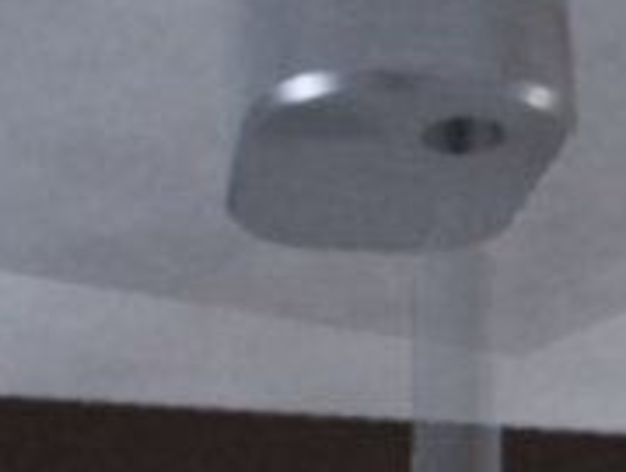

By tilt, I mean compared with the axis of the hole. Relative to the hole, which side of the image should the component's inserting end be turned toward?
Left
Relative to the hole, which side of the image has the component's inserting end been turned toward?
Right
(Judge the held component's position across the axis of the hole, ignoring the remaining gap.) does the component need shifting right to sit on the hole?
yes
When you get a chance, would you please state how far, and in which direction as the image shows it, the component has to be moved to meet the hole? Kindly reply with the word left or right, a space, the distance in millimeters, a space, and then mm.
right 1.2 mm
